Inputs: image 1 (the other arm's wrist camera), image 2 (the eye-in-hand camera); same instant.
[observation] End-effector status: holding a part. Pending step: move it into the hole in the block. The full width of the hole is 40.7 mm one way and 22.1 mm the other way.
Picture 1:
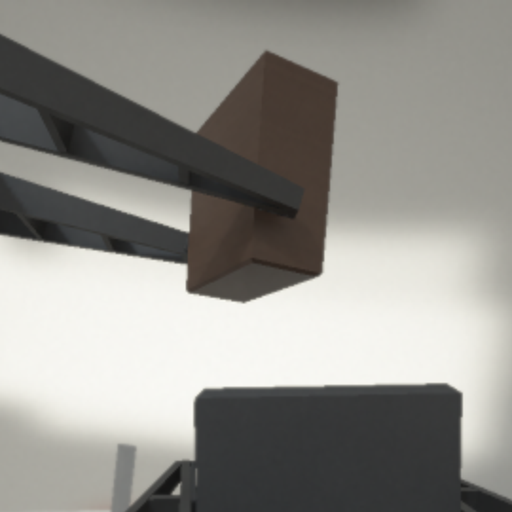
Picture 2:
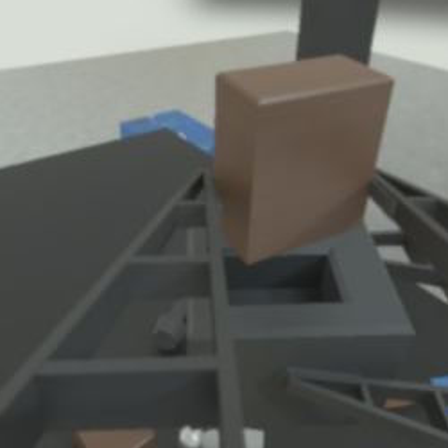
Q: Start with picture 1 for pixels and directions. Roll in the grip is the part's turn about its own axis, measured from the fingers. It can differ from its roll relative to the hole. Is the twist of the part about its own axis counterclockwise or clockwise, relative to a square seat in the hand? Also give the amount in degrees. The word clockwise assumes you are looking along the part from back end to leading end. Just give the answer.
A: counterclockwise, 24°

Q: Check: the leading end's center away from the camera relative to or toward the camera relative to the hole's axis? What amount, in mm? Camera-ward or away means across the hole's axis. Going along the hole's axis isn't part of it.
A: away, 0.5 mm

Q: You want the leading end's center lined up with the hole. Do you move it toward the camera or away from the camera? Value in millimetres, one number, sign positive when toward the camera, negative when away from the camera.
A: 0.5

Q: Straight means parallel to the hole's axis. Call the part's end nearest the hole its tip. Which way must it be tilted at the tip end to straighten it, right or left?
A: right

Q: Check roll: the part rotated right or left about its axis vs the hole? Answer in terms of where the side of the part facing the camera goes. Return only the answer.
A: right

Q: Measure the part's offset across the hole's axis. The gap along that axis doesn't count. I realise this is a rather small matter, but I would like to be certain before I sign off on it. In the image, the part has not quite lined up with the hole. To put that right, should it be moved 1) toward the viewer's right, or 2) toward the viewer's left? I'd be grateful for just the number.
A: 1

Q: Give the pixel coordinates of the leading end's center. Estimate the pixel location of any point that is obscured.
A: (247, 286)

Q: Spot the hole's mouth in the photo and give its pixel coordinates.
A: (277, 394)

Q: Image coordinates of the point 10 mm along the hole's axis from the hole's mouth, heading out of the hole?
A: (277, 358)

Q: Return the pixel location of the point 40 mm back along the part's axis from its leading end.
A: (257, 136)

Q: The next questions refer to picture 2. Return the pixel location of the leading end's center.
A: (286, 225)

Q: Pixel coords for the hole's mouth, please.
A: (278, 274)

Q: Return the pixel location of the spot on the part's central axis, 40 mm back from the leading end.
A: (301, 102)

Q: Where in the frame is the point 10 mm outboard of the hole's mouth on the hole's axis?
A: (281, 254)

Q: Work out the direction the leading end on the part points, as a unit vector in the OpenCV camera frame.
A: [-0.02, 0.87, 0.50]

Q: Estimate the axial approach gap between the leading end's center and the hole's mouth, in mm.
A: 30.4 mm

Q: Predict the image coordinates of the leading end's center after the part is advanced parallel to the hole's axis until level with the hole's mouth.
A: (277, 292)

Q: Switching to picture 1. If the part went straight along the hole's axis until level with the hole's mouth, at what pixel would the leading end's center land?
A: (249, 395)
